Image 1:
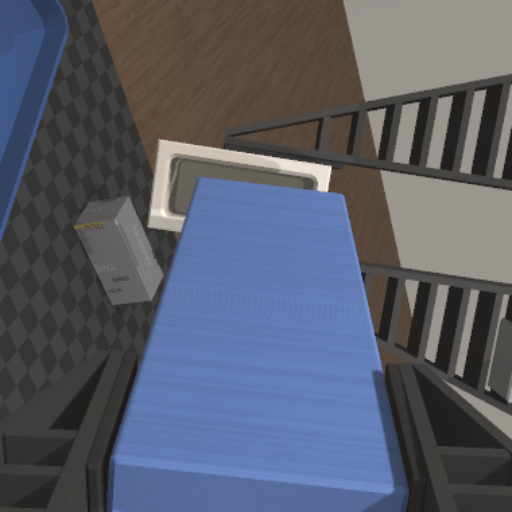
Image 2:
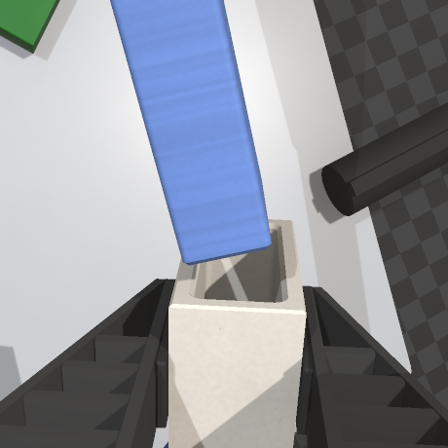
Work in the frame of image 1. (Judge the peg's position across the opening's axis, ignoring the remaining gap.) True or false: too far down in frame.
True

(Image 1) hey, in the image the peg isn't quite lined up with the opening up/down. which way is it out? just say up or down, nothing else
down

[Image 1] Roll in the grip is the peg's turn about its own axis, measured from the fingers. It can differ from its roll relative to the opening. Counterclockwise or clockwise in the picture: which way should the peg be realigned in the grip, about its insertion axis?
counterclockwise

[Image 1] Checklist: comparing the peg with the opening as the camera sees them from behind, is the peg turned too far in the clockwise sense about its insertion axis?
No

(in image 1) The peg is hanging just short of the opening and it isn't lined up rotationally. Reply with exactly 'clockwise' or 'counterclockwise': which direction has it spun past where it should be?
counterclockwise

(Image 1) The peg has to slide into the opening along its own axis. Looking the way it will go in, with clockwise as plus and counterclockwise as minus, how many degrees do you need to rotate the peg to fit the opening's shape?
+2°

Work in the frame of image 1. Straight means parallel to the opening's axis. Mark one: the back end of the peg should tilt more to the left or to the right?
right

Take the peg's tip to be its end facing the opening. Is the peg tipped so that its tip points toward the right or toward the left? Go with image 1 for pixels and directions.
Its tip points toward the right.

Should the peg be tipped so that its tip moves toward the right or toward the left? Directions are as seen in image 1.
Its tip should move toward the left.

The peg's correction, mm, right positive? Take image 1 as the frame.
-5.9 mm

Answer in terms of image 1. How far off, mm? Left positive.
-5.9 mm

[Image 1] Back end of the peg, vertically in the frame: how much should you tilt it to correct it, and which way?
15°, up
